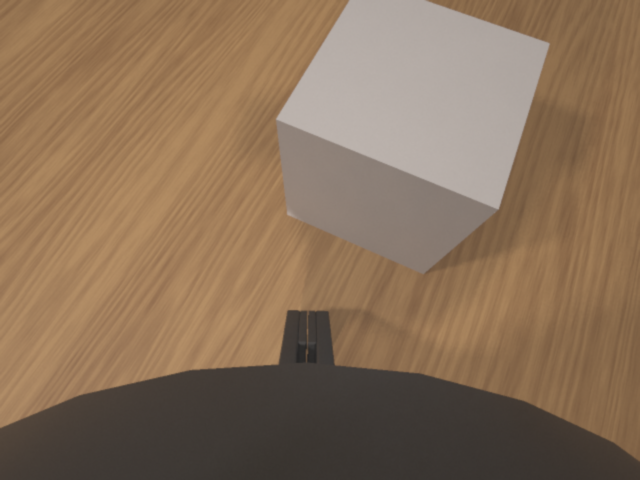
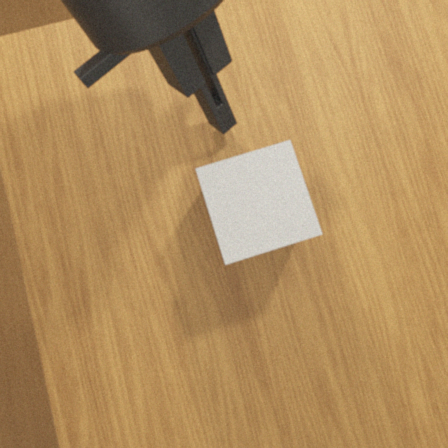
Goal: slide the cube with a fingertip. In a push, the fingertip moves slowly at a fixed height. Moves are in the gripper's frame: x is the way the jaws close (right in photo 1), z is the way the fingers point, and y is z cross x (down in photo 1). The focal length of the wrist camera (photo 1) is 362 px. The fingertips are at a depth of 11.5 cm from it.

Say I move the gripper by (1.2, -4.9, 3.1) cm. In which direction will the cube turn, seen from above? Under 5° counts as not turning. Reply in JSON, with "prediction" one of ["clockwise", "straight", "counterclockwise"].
{"prediction": "clockwise"}

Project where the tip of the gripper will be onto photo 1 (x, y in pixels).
(344, 178)

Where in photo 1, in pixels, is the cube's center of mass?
(396, 143)

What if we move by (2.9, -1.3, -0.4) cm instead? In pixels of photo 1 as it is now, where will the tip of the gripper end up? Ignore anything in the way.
(403, 306)
